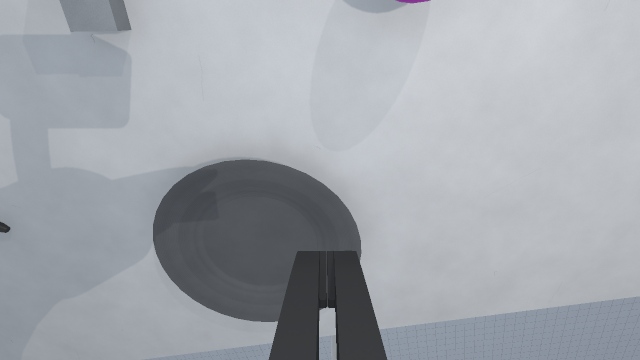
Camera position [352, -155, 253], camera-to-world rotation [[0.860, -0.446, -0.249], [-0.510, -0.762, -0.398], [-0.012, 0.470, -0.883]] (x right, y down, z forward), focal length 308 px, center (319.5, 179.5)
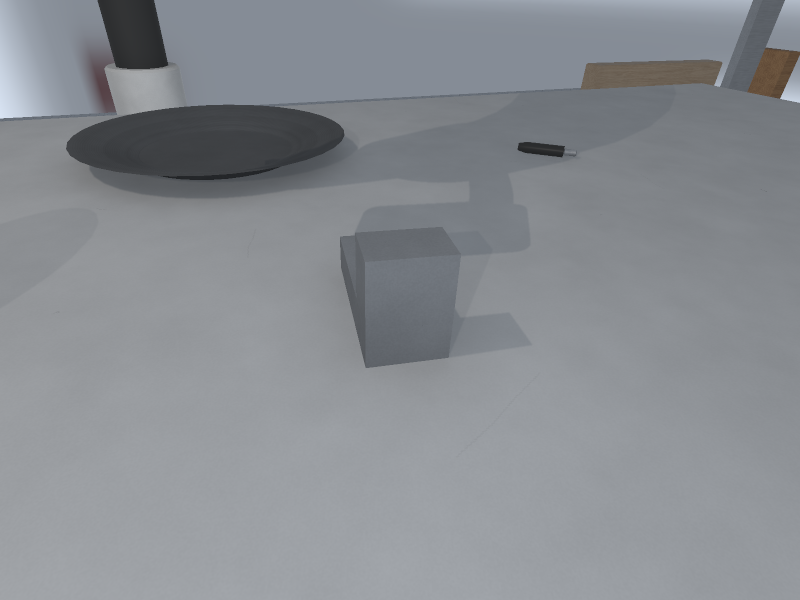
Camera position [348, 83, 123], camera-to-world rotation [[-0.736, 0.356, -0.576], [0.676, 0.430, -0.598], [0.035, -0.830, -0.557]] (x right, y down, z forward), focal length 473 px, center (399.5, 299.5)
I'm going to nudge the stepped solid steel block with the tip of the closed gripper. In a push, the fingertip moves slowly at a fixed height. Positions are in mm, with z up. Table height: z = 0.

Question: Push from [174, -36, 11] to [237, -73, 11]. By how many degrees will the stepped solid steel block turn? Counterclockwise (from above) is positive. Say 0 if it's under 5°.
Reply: 52
